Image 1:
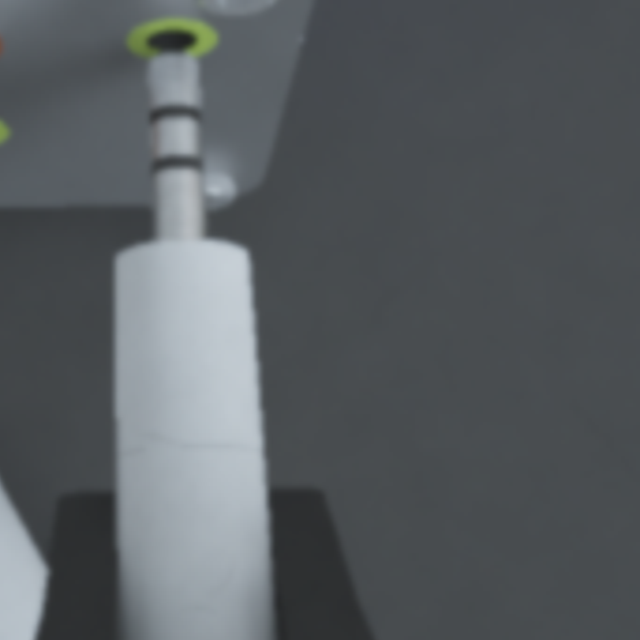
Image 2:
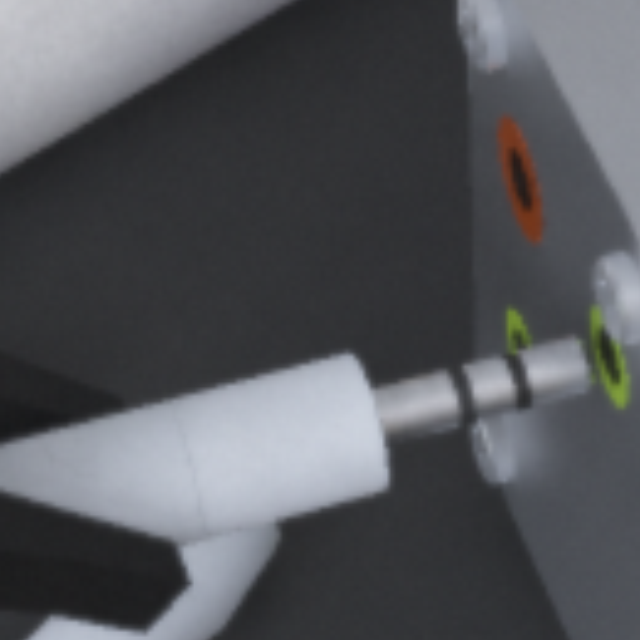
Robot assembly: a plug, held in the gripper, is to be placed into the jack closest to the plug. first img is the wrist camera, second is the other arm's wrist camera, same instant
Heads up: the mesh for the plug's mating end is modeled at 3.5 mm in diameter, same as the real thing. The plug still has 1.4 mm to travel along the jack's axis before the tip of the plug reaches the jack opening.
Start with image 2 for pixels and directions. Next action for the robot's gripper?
It's lined up and straight, so push it straight in.
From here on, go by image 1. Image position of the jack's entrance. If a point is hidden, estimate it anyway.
[171, 40]
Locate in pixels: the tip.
[172, 57]
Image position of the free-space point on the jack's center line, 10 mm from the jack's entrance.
[177, 177]
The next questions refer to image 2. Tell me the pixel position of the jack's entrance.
[609, 356]
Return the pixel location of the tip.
[588, 361]
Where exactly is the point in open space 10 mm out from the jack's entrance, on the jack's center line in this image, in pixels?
[452, 398]
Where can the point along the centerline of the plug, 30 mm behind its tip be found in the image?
[102, 493]
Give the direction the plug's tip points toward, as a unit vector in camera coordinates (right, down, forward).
[0.93, -0.23, 0.30]
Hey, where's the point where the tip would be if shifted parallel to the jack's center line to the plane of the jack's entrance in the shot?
[609, 355]
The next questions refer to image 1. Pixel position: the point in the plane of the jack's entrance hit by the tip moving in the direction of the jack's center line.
[172, 39]
